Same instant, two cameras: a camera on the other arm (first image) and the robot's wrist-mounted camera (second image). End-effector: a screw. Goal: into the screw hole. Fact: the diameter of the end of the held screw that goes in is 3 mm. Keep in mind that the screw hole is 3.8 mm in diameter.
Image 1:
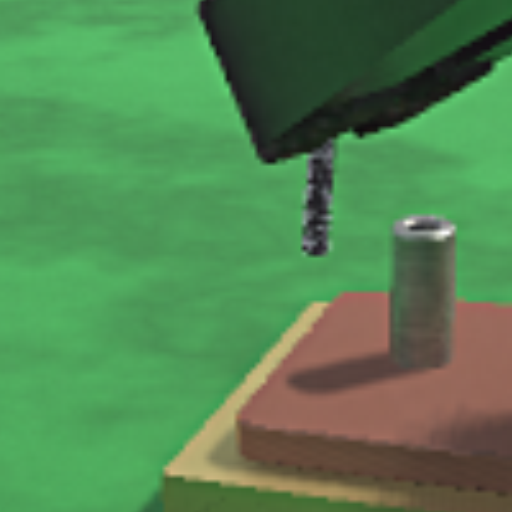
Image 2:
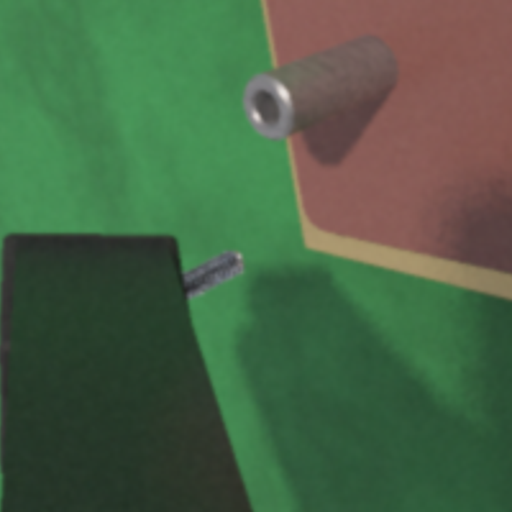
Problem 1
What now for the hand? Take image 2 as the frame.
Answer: Tilt the screw's tail end 4 degrees away from the camera, pivoting on its leading end. Shift the screw 14.0 mm up in the image and 13.4 mm towards the camera. Then slide it straight in.
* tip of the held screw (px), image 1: (314, 252)
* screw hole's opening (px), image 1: (423, 224)
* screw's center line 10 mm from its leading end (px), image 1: (320, 160)
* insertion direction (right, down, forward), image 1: [0.03, 0.97, 0.24]
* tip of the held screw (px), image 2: (235, 261)
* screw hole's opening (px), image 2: (265, 108)
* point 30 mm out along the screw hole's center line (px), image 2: (24, 204)
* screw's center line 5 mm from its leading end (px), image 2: (204, 277)
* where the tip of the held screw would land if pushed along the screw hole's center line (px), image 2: (251, 253)
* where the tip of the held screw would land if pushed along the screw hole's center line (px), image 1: (314, 274)
